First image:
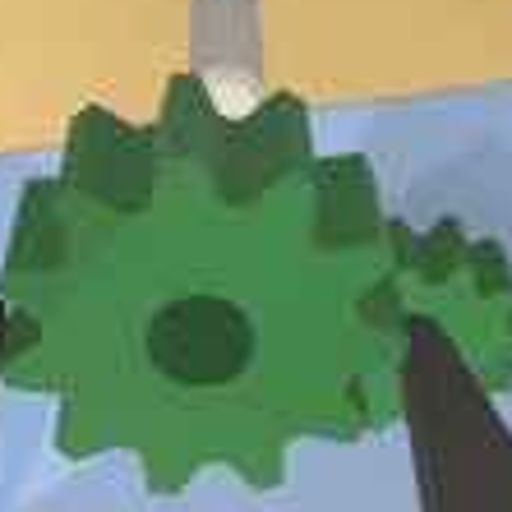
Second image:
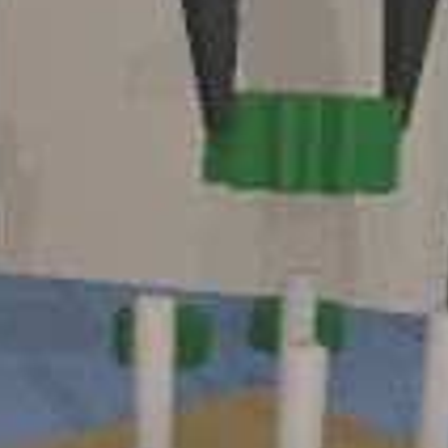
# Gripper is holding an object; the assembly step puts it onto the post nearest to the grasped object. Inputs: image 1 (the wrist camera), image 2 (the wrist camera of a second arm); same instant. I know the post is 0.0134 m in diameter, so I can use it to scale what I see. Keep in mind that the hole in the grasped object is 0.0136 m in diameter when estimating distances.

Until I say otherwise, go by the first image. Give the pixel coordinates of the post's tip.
(227, 107)
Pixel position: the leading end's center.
(201, 243)
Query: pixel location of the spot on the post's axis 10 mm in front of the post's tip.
(228, 134)
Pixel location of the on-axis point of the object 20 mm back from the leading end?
(200, 326)
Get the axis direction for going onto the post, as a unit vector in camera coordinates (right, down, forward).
[0.01, -0.45, 0.89]
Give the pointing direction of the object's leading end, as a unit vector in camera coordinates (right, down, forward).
[0.01, -0.45, 0.89]
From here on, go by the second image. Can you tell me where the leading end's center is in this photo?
(300, 183)
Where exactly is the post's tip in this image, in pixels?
(304, 344)
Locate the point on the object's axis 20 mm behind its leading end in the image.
(303, 107)
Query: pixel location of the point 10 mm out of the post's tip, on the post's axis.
(306, 308)
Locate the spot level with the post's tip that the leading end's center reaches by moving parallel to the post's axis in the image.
(292, 345)
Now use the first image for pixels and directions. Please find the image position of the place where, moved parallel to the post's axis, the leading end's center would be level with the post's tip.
(202, 105)
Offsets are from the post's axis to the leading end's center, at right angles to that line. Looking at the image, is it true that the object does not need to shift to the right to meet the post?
No
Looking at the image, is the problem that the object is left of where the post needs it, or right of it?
It's left of it.
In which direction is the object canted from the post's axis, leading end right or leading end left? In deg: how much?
0.0°
